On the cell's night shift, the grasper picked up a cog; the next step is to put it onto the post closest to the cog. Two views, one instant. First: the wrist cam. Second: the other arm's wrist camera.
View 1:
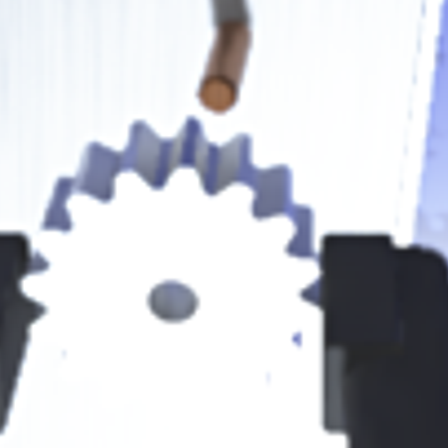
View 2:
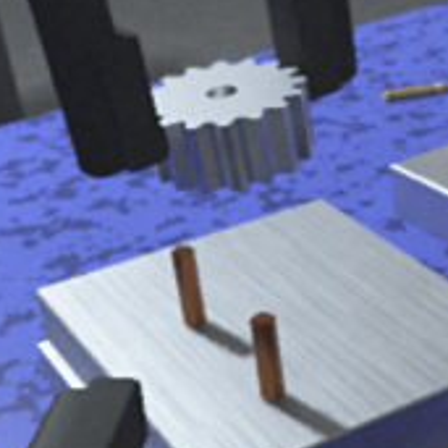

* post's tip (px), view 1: (217, 97)
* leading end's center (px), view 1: (181, 241)
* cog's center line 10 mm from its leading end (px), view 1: (175, 284)
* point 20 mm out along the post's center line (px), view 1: (199, 162)
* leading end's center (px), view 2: (235, 156)
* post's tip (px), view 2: (262, 317)
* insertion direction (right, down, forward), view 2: [0.04, 0.80, 0.60]
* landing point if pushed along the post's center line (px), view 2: (258, 314)
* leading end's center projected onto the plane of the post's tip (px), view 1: (217, 108)

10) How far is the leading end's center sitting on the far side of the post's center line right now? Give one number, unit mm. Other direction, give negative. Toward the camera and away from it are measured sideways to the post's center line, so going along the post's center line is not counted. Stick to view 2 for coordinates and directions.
1.4

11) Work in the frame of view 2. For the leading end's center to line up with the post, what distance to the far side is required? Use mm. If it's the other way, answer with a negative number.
-1.4
